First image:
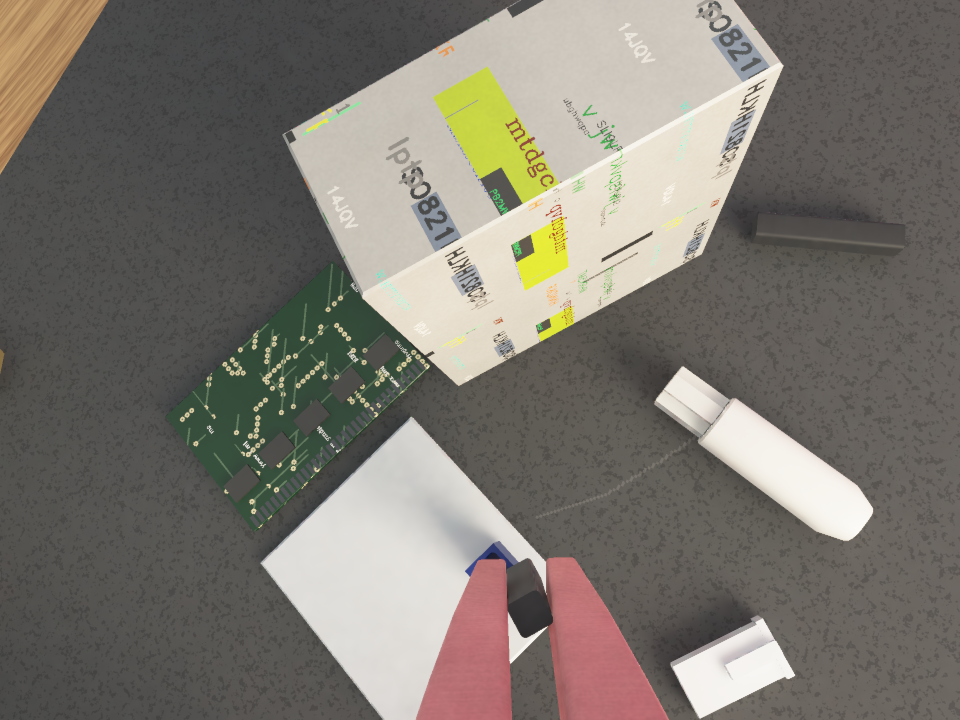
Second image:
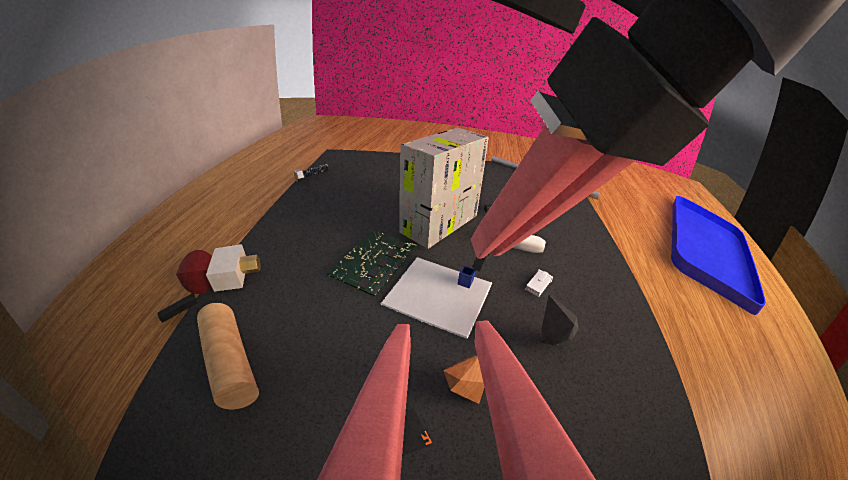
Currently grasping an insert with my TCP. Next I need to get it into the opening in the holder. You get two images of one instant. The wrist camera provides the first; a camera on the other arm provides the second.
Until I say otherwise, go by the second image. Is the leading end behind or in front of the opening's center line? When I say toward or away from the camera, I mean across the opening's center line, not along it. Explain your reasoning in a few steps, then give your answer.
Leading end at (477, 267), opening at (467, 271)
Gap along the axis ≈ 2.1 mm
Pushed straight in, it lands at (477, 269)
Its miss has a component of 3.6 px away from the viewer
Scale that way ≈ 0.85 px/mm
Offset = 3.6 / 0.85 = 4.2 mm
Final answer: Behind
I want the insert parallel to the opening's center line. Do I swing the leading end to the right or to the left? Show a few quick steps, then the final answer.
Leading end at (477, 267)
10 mm back along its center line: (481, 257)
If it were straight, that would be at (479, 257)
The difference has a component of 2.1 px to the right
At about 1.32 px/mm, that's 2.1 / 1.32 = 1.6 mm
Its back end leans asin(1.6 / 10) = 9° that way, so its leading end points to the left
Final answer: Right
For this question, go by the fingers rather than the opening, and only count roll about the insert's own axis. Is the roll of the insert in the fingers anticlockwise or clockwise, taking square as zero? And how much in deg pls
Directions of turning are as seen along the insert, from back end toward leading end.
Anticlockwise, 27°
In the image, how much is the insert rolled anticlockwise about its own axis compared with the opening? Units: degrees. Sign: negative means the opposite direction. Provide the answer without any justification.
-15
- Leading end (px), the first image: (523, 576)
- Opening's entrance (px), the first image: (492, 572)
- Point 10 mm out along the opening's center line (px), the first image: (486, 576)
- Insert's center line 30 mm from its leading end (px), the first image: (528, 605)
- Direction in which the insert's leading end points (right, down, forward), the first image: [0.03, 0.12, 0.99]
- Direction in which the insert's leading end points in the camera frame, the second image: [-0.20, 0.77, 0.61]
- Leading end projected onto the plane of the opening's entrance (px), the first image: (524, 575)
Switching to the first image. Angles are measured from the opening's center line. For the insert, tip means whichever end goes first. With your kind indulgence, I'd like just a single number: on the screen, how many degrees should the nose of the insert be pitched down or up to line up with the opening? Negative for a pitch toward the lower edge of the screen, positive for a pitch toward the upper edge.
-5°
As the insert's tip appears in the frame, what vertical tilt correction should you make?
Tip tilted down
